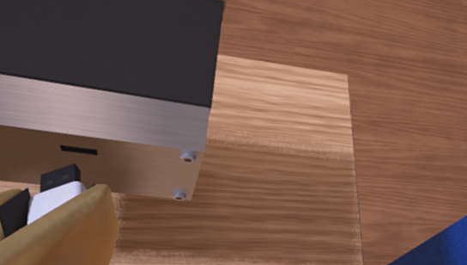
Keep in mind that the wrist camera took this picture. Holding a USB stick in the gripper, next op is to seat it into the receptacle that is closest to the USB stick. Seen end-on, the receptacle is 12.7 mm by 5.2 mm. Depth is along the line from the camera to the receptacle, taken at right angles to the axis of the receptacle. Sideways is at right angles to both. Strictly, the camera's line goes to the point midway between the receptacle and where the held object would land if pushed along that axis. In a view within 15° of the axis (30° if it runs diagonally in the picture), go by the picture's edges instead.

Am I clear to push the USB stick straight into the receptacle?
No. Swing the USB stick's back end 8.7 degrees left and 25.1 degrees away from the camera, pivoting on its tip. Twist it 23.7 degrees clockwise, as seen from its back end. Shift the USB stick 3.9 mm right and 1.8 mm away from the camera. Then push it straight in.

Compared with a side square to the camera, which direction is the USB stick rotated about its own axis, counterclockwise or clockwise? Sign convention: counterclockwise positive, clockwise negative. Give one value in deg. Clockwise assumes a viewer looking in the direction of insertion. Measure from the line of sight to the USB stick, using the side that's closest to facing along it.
26.9

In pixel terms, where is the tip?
(60, 172)

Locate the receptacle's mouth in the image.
(79, 150)

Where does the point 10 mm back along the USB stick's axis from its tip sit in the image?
(60, 192)

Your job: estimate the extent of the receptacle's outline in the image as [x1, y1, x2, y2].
[59, 144, 97, 155]

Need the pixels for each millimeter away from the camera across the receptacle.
1.1

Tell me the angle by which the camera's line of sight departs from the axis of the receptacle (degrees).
65.3

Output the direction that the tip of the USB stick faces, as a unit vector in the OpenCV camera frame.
[-0.37, -0.63, 0.68]

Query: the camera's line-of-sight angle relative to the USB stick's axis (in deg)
43.2

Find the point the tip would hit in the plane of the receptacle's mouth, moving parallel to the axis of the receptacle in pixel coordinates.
(68, 146)

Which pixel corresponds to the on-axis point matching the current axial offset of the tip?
(72, 176)
